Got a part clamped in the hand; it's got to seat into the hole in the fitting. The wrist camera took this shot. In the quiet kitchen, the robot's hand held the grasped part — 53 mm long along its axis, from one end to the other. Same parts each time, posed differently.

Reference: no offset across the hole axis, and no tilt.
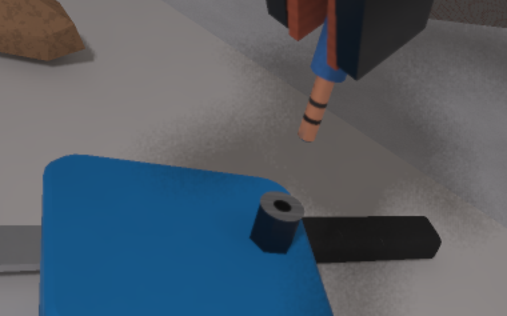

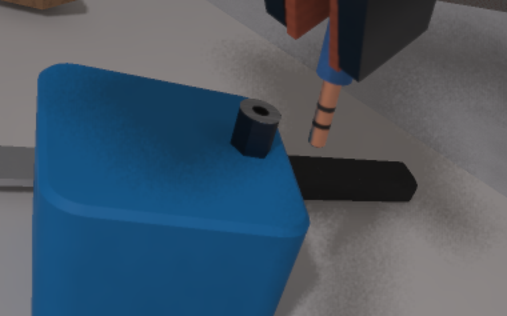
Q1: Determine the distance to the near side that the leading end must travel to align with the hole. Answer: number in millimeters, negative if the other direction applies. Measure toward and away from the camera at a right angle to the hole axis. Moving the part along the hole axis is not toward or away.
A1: -25.8
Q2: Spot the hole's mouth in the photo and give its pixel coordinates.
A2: (260, 111)

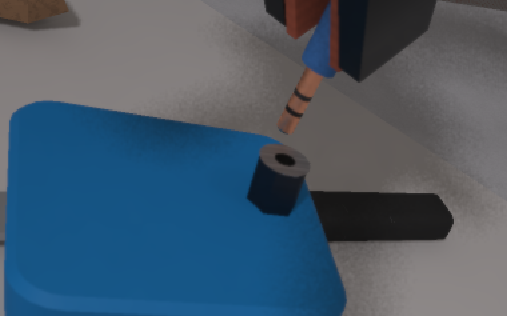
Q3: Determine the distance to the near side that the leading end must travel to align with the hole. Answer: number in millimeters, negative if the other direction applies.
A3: 8.6
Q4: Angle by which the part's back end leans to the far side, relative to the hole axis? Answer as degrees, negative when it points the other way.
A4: 3
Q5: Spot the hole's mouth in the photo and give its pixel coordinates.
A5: (284, 159)

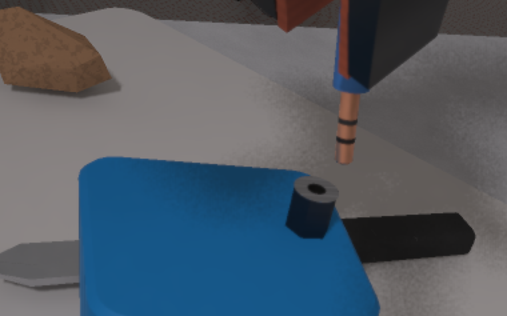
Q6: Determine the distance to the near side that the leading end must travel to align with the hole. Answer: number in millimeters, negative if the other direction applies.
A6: -7.3
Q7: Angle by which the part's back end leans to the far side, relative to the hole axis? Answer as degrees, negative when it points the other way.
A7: 5
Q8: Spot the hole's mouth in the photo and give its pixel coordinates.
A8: (316, 189)

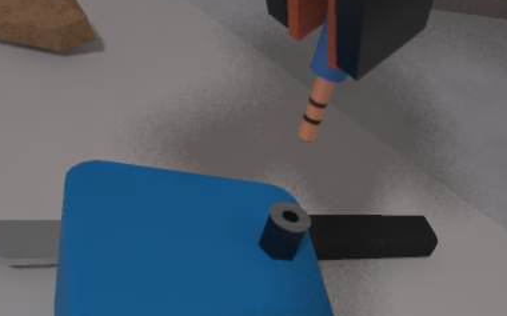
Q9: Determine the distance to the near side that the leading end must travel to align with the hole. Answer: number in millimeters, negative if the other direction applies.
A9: -5.5
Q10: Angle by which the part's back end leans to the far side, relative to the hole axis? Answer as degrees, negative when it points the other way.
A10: 2
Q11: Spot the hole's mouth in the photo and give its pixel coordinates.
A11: (290, 216)

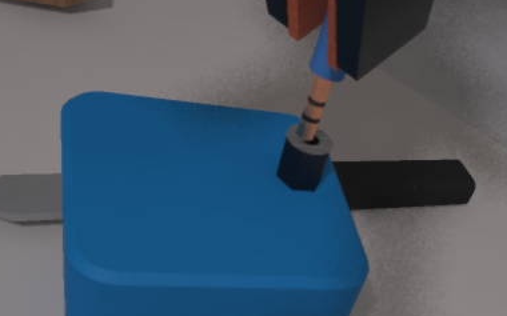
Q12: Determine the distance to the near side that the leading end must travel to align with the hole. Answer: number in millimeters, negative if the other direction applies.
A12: -3.2
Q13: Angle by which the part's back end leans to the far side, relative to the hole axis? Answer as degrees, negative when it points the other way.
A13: 2
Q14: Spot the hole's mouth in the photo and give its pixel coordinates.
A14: (310, 139)

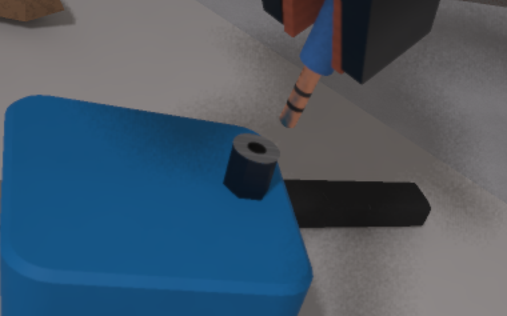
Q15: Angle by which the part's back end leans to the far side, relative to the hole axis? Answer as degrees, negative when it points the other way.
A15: -4
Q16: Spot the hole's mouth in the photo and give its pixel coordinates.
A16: (256, 148)

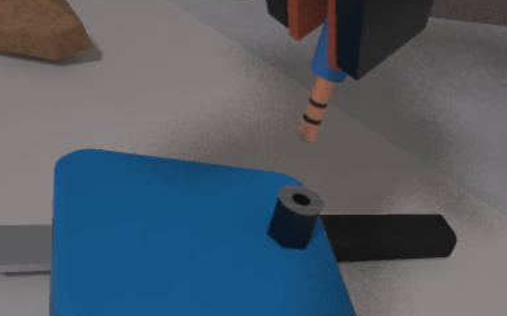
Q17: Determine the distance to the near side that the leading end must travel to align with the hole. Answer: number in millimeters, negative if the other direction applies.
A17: 2.7
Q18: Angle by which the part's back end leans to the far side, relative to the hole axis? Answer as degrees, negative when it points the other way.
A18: 0
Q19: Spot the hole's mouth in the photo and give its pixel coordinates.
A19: (301, 199)
